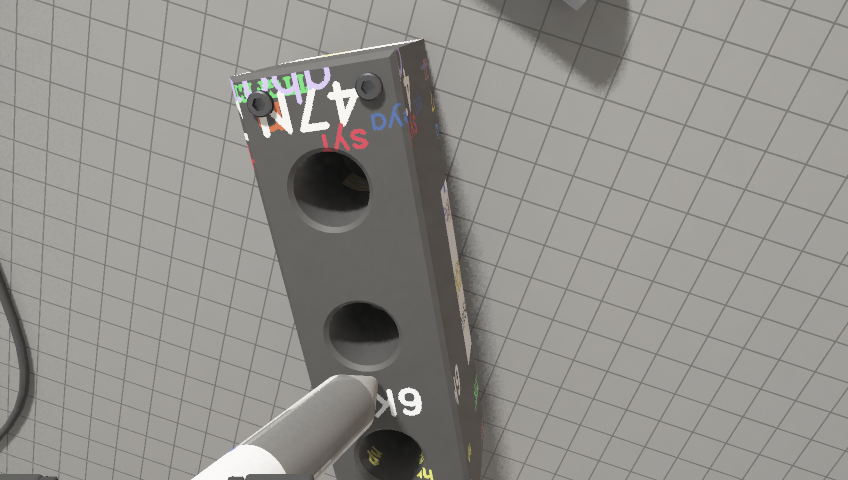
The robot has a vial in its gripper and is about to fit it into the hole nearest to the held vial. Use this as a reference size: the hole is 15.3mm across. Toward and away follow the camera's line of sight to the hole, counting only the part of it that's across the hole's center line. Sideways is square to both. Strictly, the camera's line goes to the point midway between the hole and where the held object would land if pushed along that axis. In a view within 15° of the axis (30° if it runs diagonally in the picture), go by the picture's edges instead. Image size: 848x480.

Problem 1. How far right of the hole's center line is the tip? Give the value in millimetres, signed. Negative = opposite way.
5.4
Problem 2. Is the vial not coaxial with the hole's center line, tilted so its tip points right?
yes
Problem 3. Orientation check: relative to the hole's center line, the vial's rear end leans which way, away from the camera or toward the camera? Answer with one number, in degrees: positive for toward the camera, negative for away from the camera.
5
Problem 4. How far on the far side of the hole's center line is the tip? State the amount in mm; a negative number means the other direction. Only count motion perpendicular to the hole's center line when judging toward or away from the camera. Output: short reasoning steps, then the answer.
Tip at (371, 383), hole at (362, 336)
Gap along the axis ≈ 2.0 mm
Pushed straight in, it lands at (373, 377)
Its miss has a component of 33.7 px away from the camera
Scale that way ≈ 3.94 px/mm
Offset = 33.7 / 3.94 = 8.6 mm
Answer: 8.6
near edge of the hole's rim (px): (374, 307)
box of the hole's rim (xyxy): [327, 304, 398, 367]
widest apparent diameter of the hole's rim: 72 px
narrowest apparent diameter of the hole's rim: 61 px
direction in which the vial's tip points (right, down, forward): [0.36, -0.16, 0.92]
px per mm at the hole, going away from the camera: 4.0
